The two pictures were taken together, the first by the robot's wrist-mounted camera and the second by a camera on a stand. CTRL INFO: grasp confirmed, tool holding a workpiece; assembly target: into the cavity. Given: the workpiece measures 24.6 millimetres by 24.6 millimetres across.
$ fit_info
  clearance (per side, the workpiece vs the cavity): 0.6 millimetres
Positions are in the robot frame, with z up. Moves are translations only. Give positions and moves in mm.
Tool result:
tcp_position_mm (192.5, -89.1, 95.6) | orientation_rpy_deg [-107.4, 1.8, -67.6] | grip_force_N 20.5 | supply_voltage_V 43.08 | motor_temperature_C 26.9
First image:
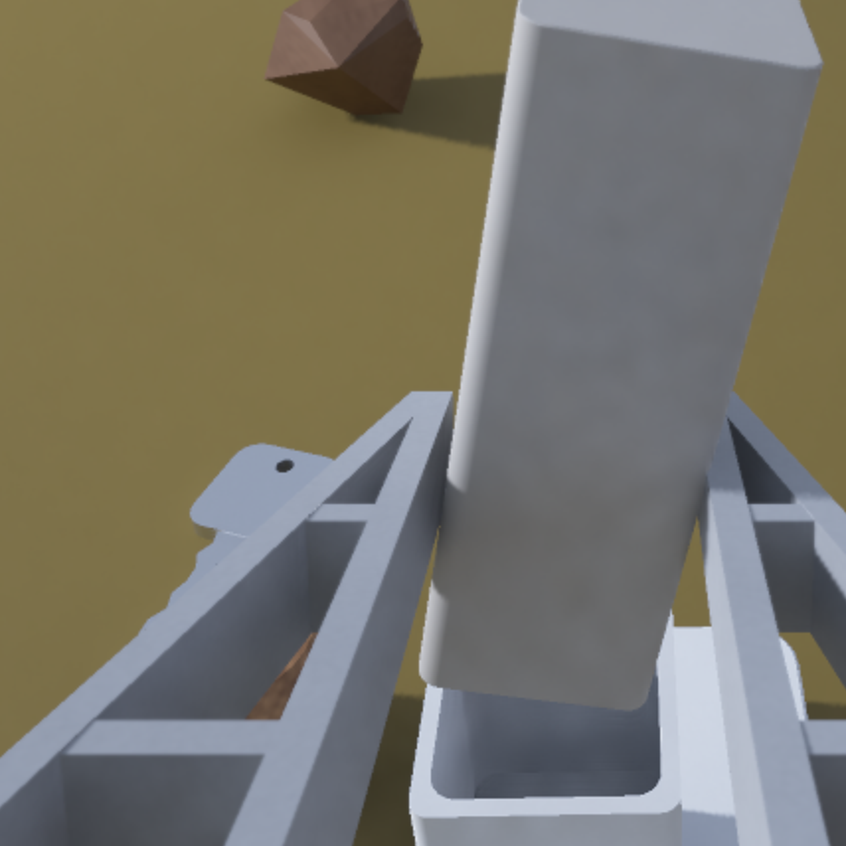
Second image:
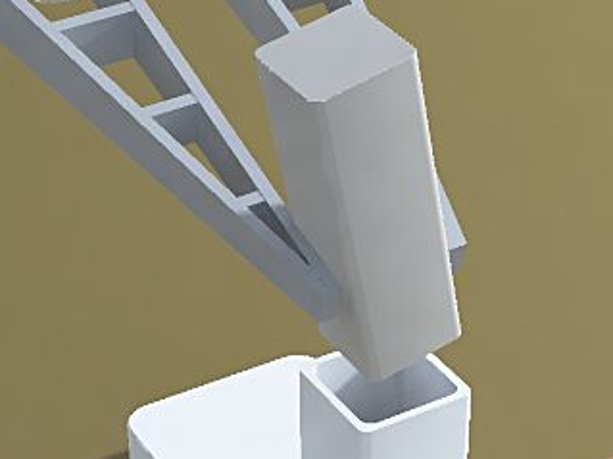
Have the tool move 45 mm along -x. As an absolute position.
(147.5, -89.1, 95.6)

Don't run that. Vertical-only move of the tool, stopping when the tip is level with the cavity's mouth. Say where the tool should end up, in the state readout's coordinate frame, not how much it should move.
(192.5, -89.1, 81.9)

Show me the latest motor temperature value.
26.9 C
